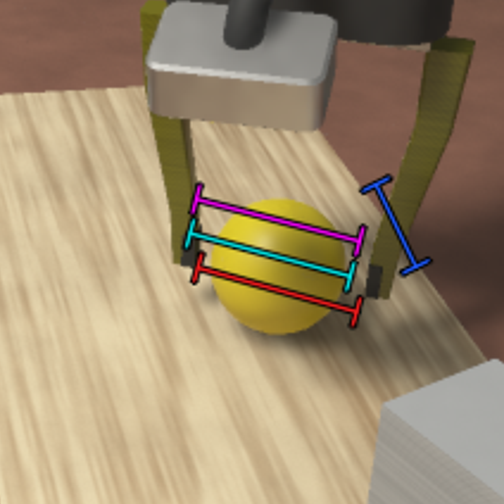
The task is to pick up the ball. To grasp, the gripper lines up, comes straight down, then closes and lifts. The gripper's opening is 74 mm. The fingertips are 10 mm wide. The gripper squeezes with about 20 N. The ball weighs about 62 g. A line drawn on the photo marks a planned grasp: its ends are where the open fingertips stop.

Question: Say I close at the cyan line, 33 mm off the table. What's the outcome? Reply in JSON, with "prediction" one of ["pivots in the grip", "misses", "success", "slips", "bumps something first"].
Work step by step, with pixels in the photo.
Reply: Open fingertips: (190, 233) and (350, 276)
Way in: clear.
The fingers overlap it by 25 mm from their tips.
Width at the pads: 56 mm
Once gripped, the pads press on it about 10° from head-on.
Weight: about 62 g
Center of mass: (278, 266), 0 mm horizontally from the middle of where it's gripped
The pads can hold that.
Answer: {"prediction": "success"}
